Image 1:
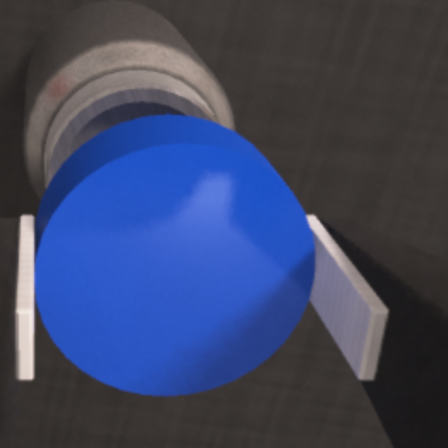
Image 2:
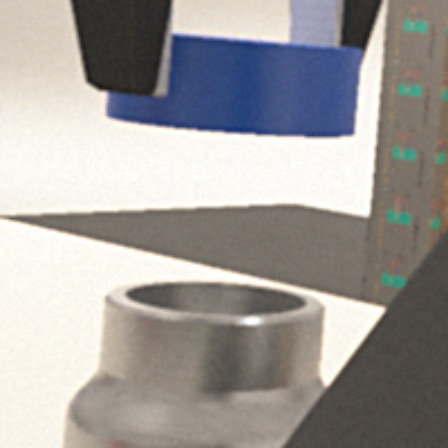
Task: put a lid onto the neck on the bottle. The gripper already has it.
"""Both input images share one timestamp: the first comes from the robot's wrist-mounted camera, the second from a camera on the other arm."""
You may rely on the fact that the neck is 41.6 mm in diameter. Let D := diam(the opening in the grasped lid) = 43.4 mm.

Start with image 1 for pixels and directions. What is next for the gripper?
It's lined up and straight, so slide it straight on.
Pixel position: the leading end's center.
(160, 237)
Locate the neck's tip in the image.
(138, 177)
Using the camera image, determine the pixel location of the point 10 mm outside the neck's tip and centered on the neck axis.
(143, 193)
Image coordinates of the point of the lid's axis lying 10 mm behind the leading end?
(168, 261)
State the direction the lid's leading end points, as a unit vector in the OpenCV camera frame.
[0.00, -0.43, 0.91]
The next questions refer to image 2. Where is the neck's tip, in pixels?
(217, 297)
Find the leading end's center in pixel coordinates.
(232, 125)
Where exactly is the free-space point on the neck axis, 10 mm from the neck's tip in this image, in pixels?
(221, 245)
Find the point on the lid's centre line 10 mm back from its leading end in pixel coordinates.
(236, 73)
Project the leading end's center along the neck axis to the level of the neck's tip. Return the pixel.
(218, 297)
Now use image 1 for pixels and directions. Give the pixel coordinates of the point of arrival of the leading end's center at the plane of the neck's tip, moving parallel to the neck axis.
(141, 176)
